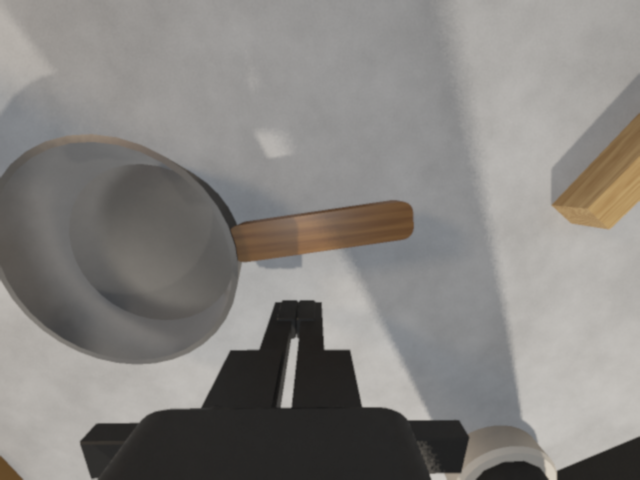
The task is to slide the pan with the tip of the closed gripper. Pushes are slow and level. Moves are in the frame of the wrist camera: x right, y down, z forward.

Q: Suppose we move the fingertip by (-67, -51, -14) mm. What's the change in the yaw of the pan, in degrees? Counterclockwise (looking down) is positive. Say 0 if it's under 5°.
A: 26
